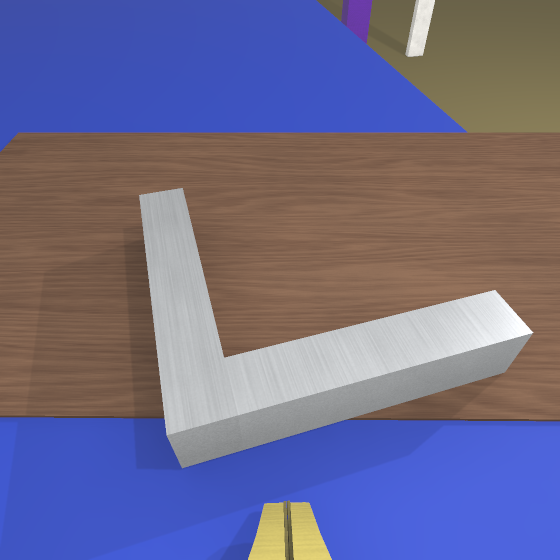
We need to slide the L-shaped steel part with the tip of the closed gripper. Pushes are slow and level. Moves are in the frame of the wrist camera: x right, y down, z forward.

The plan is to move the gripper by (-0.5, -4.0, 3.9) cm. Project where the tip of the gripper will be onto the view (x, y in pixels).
(274, 367)

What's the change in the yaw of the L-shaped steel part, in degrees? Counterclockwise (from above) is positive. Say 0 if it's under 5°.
0
